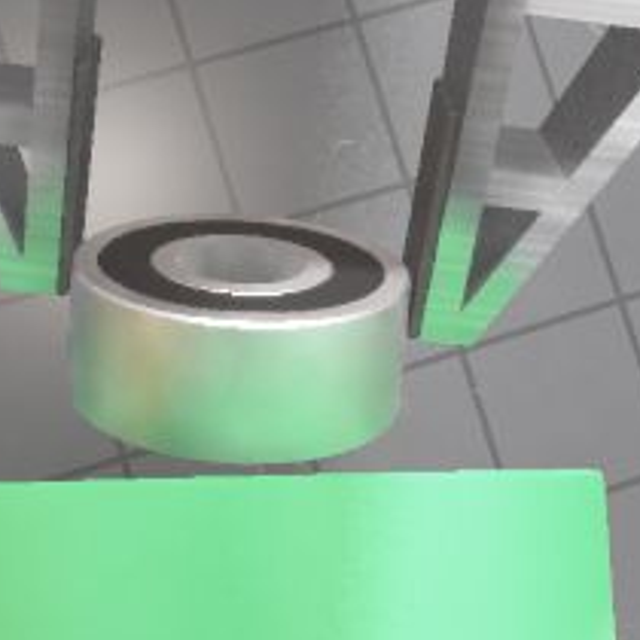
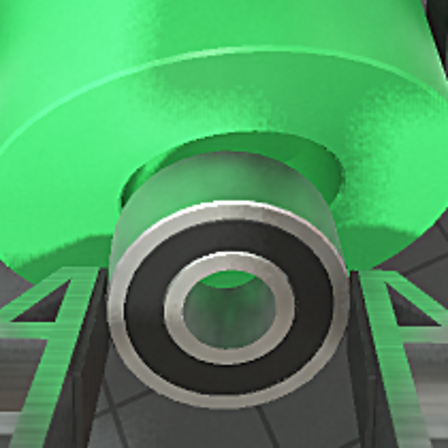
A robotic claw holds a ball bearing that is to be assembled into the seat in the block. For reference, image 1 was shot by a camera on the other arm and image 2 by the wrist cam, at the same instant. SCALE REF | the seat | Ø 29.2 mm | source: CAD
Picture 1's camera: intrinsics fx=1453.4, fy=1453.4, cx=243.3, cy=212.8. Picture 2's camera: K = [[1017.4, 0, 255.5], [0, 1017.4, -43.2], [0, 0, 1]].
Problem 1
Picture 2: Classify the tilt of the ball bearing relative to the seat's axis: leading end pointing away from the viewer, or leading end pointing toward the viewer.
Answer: away

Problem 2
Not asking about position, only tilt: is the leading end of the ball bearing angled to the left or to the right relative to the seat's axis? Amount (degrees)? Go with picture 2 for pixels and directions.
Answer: 2° right

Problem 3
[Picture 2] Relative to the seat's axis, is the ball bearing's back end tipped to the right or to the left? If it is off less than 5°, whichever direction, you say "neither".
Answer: neither

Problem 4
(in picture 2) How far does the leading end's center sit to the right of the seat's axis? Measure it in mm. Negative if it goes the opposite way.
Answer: -1.9

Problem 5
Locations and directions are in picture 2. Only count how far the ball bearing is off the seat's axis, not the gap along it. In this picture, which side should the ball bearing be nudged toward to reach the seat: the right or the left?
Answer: It should be nudged toward the right.

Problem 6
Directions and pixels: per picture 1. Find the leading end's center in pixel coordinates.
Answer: [234, 388]

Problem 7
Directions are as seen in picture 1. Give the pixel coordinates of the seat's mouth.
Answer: [212, 481]

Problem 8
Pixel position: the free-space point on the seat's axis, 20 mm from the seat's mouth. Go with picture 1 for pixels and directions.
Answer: [208, 250]

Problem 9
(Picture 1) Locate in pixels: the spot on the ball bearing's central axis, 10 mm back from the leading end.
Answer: [240, 279]

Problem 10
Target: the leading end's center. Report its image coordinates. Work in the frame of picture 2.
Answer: [225, 251]

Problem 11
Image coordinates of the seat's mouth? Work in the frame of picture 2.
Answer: [233, 197]

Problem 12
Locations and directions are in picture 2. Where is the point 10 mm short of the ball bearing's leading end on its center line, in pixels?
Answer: [229, 301]

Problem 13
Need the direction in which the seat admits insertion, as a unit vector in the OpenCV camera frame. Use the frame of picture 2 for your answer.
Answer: [-0.14, -0.71, 0.69]

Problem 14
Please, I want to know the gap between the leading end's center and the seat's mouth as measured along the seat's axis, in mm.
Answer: 7.8

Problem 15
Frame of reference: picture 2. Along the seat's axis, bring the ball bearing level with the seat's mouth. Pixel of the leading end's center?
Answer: [218, 197]

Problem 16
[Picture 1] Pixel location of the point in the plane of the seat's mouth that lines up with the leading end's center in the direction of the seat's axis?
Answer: [236, 480]

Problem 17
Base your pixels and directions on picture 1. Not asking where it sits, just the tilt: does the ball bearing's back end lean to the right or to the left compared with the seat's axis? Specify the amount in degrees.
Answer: 4° right

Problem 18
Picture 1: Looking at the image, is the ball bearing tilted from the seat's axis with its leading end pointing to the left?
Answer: yes
